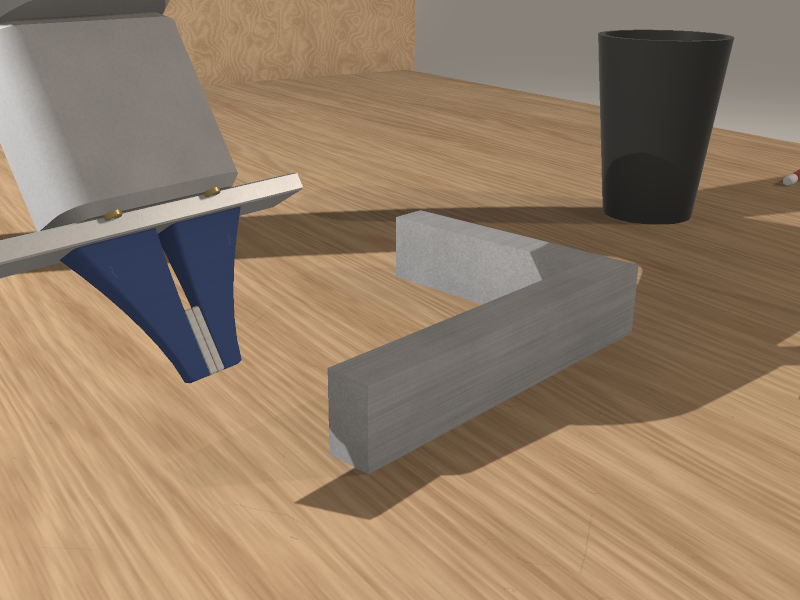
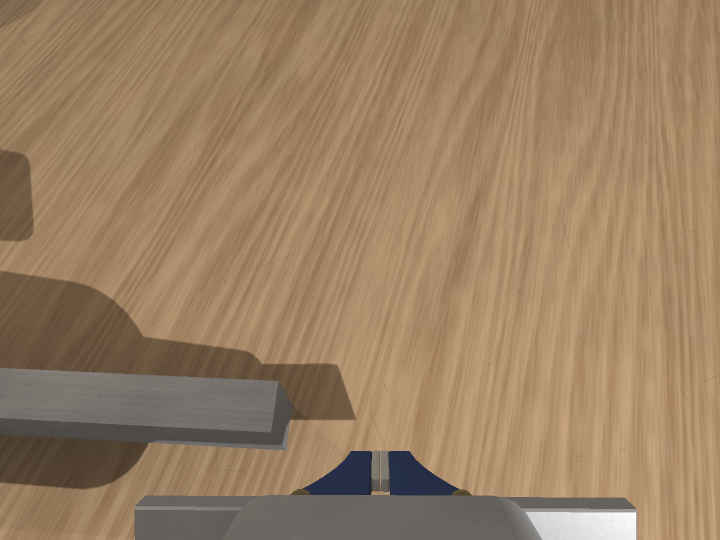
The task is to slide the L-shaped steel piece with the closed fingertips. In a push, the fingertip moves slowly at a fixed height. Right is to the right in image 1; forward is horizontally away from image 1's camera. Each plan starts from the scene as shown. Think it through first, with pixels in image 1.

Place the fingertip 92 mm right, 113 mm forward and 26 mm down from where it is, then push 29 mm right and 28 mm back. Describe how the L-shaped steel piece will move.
Center of mass: [497, 311]
Path: [492, 315] to [575, 342]
Looking along the push, its line passes 1 mm right of the center of mass.
That leaves almost no lever to turn it.
Answer: It slides along with almost no turn.

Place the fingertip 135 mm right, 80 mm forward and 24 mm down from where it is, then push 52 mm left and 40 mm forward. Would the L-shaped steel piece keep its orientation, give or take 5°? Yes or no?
Center of mass: [497, 311]
Path: [612, 343] to [468, 304]
Looking along the push, its line passes 1 mm left of the center of mass.
That leaves almost no lever to turn it.
Answer: Yes

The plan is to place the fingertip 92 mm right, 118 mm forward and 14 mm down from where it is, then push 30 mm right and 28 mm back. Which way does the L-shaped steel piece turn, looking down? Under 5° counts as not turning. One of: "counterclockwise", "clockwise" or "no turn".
Center of mass: [497, 311]
Path: [492, 284] to [577, 309]
Looking along the push, its line passes 3 mm left of the center of mass.
That leaves almost no lever to turn it.
Answer: no turn

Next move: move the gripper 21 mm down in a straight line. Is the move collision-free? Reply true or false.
Path of the gripper's tip: [214, 373] to [219, 436]
Height above the table: 40 mm to 19 mm
Nothing is in the way.
Answer: true

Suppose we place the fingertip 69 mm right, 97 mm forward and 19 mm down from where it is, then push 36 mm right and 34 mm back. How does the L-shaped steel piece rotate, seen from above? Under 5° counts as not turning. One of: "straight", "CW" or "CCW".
Center of mass: [497, 311]
Path: [438, 314] to [540, 349]
Looking along the push, its line passes 28 mm right of the center of mass.
Pushing on the right turns it counterclockwise.
Answer: CCW
